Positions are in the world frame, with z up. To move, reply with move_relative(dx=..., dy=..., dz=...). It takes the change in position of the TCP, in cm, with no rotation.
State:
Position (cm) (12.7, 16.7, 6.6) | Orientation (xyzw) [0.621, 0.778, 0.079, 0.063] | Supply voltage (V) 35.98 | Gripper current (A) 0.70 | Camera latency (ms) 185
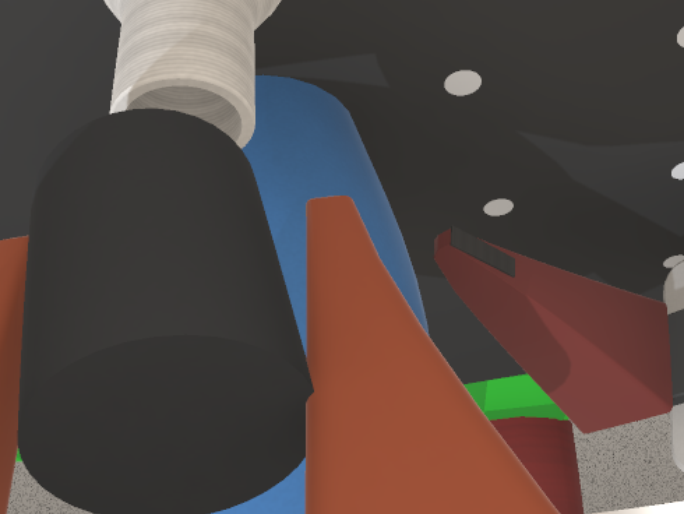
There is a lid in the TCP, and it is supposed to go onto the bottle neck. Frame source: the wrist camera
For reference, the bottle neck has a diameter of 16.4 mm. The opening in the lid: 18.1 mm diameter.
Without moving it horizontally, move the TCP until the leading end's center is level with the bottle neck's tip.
move_relative(dx=0.0, dy=0.0, dz=-1.3)

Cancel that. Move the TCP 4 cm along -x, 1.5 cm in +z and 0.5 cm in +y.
move_relative(dx=-4.0, dy=0.5, dz=1.5)
